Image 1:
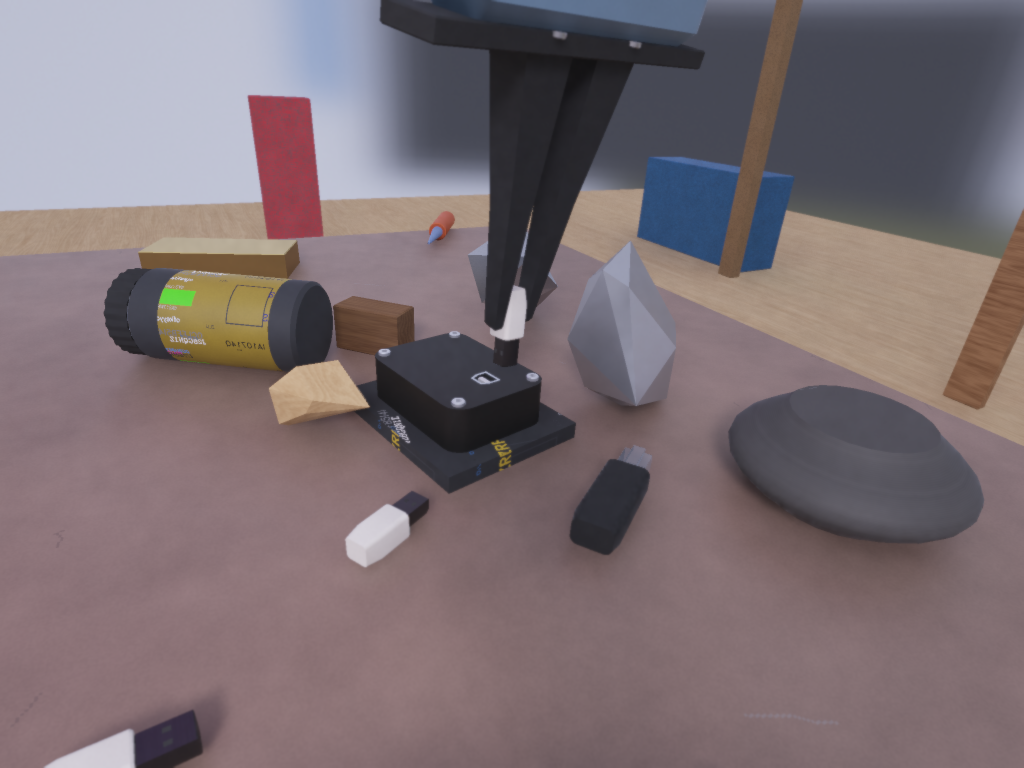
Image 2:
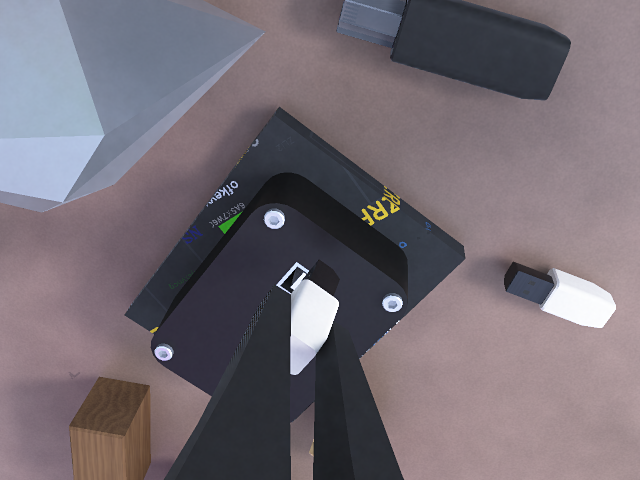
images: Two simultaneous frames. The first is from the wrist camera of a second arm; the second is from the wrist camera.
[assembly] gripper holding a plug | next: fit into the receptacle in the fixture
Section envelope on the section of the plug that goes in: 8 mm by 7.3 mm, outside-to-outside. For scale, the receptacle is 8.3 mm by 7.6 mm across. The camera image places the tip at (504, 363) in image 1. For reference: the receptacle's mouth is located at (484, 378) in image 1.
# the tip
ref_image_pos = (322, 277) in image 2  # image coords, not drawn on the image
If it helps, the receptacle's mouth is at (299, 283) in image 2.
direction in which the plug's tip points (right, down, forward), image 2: [0.22, -0.46, 0.86]
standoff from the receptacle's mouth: 12 mm
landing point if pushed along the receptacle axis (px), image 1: (502, 389)
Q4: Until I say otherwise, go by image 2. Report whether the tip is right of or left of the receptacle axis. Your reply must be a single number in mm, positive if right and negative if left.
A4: 5
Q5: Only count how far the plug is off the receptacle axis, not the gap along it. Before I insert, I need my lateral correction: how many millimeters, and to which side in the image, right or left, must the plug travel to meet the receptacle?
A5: 5 mm, left
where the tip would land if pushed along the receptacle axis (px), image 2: (327, 253)
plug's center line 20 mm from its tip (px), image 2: (303, 322)
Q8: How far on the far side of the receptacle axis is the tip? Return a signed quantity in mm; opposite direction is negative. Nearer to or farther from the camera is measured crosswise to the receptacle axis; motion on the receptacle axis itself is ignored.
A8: -11
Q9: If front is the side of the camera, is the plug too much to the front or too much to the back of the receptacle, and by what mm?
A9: Too much to the front, 11 mm.
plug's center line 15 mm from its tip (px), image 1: (507, 328)
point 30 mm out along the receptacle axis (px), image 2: (281, 351)
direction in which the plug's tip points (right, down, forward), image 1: [-0.09, 0.93, 0.36]
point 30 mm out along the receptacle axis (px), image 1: (486, 313)
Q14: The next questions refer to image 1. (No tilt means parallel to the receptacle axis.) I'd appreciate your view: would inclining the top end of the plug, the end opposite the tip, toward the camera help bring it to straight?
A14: Yes
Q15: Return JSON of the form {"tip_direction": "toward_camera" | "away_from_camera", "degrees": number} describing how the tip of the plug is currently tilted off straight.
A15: {"tip_direction": "toward_camera", "degrees": 5}
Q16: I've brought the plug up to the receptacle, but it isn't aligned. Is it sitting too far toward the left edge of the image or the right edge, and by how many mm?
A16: The right edge, 8 mm
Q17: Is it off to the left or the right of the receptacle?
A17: right
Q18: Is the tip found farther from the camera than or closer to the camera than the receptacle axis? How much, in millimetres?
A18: 10 mm closer
